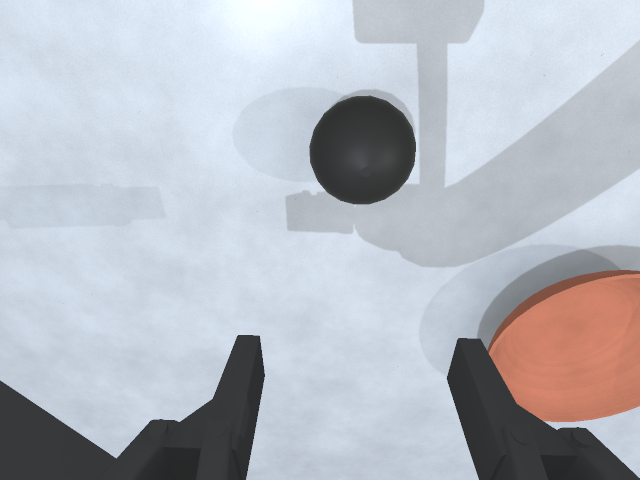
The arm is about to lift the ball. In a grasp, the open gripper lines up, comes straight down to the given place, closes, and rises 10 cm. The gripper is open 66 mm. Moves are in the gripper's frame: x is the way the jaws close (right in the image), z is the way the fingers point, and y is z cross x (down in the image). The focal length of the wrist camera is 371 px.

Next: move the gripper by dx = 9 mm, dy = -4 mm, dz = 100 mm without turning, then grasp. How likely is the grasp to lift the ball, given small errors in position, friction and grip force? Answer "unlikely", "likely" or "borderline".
unlikely

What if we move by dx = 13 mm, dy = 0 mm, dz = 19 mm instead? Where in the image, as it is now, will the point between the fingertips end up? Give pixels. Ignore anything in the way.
(387, 319)

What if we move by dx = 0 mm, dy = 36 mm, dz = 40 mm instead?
(348, 342)
